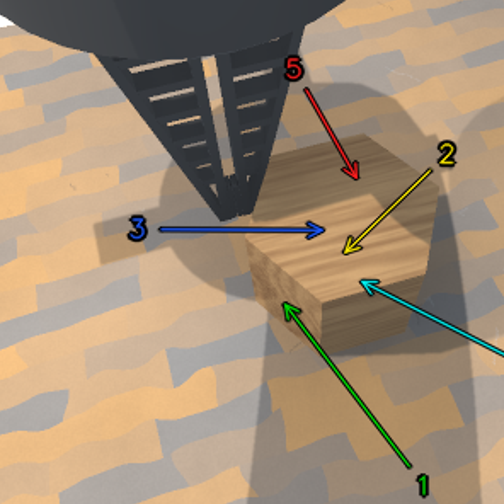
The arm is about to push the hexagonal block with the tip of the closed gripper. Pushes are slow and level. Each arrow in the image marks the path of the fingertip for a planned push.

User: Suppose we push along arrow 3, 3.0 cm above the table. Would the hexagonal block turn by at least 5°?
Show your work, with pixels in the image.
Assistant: The push goes from [160, 229] to [321, 230].
In the image, it goes mostly right.
The center of mass is at [340, 247]. Projected to the push's height, it's at [342, 230].
The push's line passes through the center of mass.
Pushing right, through the center of mass, slides it with almost no turn.
Answer: No
